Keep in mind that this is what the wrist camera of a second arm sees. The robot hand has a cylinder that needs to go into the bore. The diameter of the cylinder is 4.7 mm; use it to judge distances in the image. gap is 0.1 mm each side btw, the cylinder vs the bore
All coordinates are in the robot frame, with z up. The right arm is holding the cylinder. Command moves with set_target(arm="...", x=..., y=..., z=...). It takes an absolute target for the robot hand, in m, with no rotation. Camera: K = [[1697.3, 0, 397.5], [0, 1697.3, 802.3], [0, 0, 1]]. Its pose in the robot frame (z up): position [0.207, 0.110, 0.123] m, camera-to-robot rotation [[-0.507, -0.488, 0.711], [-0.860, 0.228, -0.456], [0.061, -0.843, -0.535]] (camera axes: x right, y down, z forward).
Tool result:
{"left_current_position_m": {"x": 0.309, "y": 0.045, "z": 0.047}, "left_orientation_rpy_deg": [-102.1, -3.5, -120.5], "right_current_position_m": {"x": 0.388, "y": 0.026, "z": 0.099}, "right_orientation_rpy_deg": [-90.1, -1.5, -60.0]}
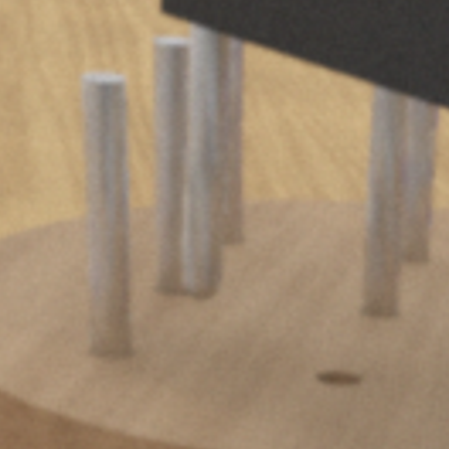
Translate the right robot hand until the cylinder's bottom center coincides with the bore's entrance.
set_target(arm="right", x=0.372, y=0.016, z=0.094)
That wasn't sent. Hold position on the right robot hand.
set_target(arm="right", x=0.388, y=0.026, z=0.099)
